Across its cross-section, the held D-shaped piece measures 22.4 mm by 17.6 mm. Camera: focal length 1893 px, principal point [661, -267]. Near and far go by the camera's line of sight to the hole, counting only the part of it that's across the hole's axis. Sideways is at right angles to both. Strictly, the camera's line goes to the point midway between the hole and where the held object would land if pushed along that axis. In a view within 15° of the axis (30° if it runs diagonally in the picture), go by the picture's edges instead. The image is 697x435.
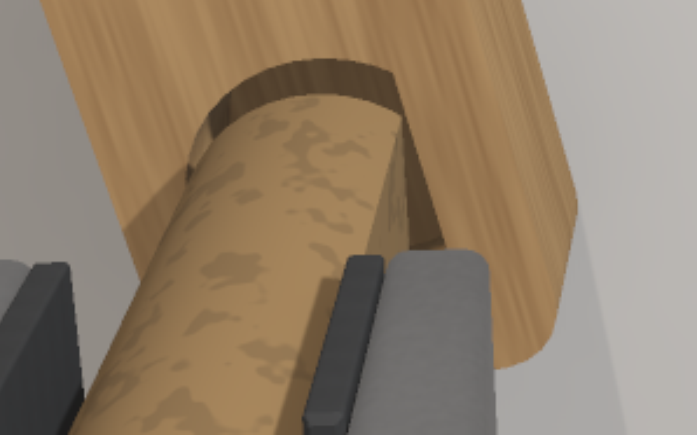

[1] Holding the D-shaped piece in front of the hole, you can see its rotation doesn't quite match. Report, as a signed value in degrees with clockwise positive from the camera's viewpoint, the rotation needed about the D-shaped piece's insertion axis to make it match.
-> -13 degrees
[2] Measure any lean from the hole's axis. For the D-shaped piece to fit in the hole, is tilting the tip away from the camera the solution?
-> No
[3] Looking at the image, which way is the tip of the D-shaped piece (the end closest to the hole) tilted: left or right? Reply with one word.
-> left
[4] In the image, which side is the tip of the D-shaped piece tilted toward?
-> Left
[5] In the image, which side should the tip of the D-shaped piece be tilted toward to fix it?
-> Right
